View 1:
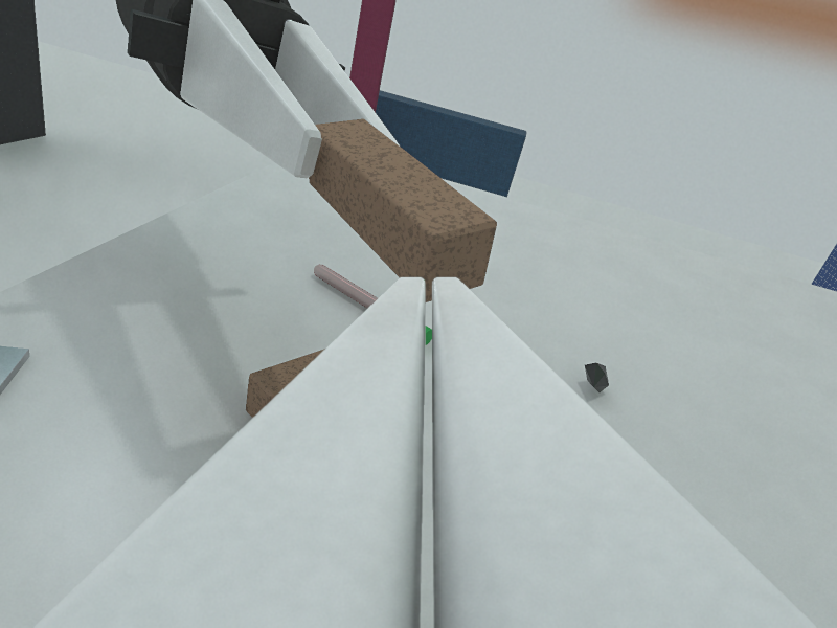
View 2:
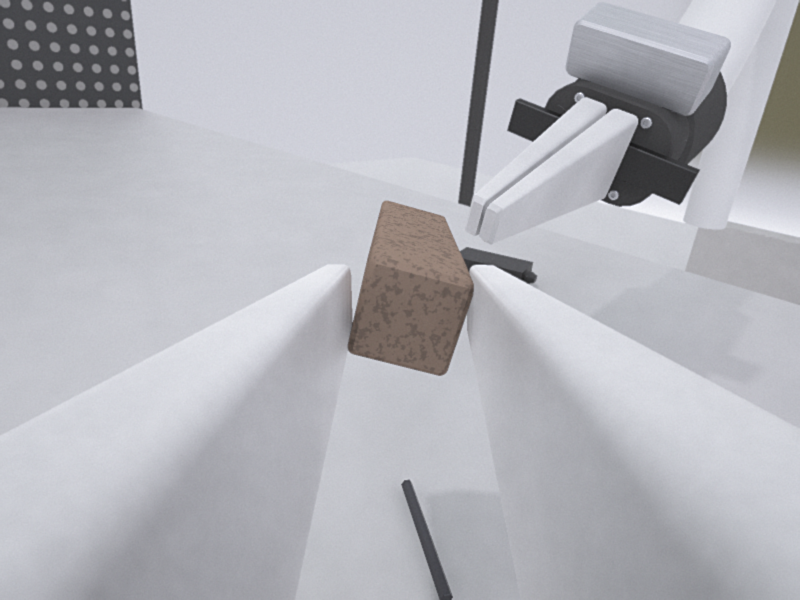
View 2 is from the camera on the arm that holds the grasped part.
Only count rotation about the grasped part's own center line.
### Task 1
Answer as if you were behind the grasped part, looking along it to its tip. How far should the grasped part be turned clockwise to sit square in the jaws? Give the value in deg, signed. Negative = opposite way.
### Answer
-15
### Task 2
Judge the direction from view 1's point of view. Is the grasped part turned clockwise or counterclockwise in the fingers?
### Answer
counterclockwise
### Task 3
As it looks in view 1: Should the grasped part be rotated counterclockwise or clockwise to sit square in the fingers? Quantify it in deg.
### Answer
clockwise, 15°
